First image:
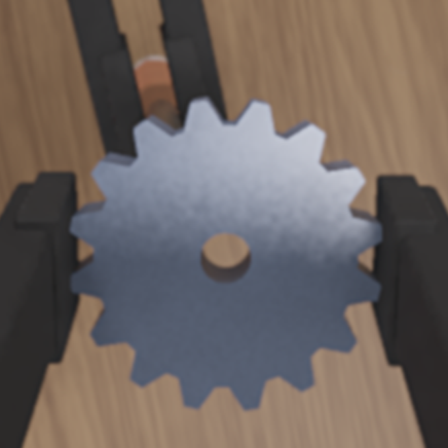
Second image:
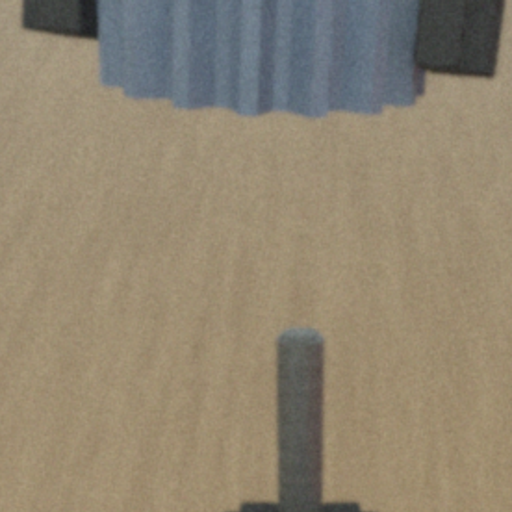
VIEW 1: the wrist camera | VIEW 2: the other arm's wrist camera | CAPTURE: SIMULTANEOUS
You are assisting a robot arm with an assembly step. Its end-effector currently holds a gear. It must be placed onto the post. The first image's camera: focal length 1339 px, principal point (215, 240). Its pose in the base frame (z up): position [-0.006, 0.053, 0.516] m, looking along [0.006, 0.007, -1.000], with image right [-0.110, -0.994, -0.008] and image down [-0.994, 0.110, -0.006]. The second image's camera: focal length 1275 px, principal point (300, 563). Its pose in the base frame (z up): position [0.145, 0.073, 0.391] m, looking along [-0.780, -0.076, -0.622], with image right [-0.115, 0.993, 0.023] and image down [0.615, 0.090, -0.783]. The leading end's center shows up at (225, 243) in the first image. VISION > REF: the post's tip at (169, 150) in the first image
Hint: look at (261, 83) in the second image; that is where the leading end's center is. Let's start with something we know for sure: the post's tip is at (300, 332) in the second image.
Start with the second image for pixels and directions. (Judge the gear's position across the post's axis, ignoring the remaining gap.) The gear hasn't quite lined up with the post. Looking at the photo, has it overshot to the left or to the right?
It has overshot to the left.

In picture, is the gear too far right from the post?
No

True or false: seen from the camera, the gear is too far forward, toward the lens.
False

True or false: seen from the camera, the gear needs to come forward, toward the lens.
True

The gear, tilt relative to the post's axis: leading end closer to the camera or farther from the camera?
Farther

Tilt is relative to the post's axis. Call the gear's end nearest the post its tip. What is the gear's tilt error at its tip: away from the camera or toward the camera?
The tip is off by 4° away from the camera.

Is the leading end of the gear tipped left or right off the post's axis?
Left

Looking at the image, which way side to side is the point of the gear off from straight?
Left
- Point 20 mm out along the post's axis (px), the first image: (173, 169)
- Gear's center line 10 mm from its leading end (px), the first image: (225, 254)
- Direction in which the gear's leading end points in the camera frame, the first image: [0.01, -0.14, 0.99]
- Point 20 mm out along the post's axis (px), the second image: (300, 159)
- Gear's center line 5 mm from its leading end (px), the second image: (263, 38)
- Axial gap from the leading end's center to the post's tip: 27.0 mm
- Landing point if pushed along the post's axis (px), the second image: (264, 310)
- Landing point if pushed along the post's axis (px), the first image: (213, 208)

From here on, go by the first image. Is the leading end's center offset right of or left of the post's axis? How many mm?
Right, 6.5 mm

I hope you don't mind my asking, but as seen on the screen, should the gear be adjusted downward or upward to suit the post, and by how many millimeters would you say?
Upward, 8.7 mm

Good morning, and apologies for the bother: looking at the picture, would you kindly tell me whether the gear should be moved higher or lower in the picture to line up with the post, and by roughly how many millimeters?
Higher, by 8.7 mm
